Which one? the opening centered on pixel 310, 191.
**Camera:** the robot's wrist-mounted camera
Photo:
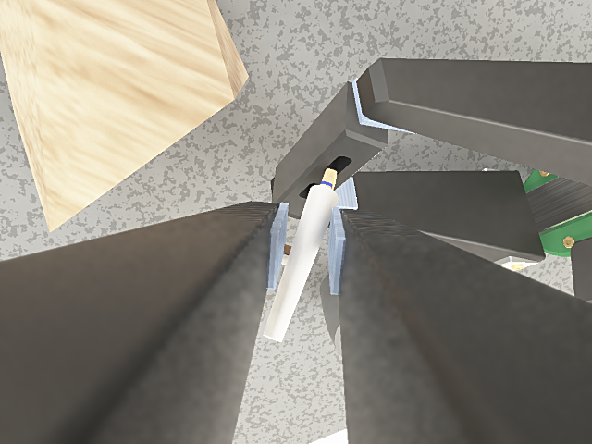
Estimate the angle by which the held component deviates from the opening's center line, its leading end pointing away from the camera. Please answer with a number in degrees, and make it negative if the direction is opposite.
-7
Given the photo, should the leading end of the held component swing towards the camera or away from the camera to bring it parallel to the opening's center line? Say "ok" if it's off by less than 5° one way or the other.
Away
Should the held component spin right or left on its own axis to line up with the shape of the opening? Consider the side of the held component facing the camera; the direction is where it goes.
Right
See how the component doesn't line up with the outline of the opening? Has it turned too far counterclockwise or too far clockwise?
counterclockwise
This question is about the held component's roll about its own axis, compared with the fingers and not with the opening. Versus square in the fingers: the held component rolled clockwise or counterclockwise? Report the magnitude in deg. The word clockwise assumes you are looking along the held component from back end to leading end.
1° counterclockwise
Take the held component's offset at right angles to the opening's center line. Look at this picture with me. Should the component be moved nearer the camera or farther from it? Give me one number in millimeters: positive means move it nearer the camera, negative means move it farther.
-10.9 mm
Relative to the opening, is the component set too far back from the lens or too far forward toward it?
Too far forward toward the lens, 10.9 mm.
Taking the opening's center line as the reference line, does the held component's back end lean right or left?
Left
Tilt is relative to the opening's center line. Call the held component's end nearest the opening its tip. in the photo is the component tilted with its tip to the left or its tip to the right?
right
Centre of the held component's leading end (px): [331, 175]
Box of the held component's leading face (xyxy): [325, 167, 337, 183]
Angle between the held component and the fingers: 59°
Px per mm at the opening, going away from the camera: 1.7
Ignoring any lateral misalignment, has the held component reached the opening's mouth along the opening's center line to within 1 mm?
Yes
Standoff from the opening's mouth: 0.9 mm
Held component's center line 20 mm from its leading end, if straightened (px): [326, 243]
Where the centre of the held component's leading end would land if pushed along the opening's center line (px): [331, 172]
